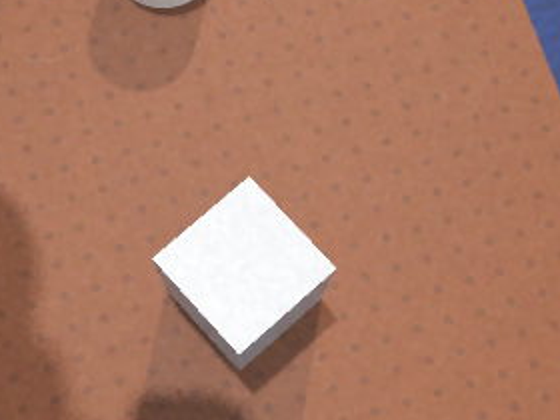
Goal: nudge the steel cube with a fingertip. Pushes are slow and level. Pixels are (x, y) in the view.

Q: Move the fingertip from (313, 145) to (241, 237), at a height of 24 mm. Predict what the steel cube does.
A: It slides, and turns counterclockwise by about 15° (seen from above).
